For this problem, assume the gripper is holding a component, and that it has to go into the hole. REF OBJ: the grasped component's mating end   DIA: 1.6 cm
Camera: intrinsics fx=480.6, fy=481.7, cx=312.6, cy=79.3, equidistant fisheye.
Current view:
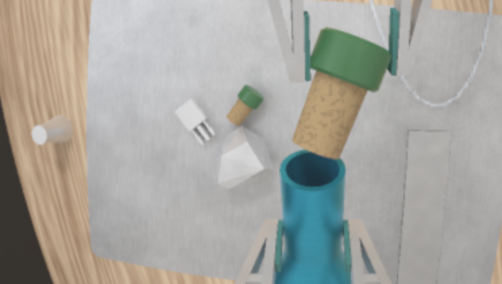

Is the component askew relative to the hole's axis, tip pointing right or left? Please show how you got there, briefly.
Tip at [315, 149]
30 mm back along its center line: [351, 54]
If it were straight, that would be at [315, 58]
The difference has a component of 38.5 px right
At about 3.58 px/mm, that's 38.5 / 3.58 = 10.8 mm
Its tail end leans asin(10.8 / 30) = 21° that way, so its tip points left
Answer: Left
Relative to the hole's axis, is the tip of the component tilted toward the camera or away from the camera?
Toward
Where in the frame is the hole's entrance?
[312, 168]
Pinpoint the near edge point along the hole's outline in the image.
[312, 186]
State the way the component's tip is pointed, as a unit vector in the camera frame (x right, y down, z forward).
[-0.36, 0.93, 0.01]
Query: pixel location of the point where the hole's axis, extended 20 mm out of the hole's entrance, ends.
[312, 113]
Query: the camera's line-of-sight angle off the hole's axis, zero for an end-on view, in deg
50°
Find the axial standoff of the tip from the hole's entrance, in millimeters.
6.0 mm
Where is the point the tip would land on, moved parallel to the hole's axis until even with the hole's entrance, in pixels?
[315, 164]
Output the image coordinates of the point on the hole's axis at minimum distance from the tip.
[312, 153]
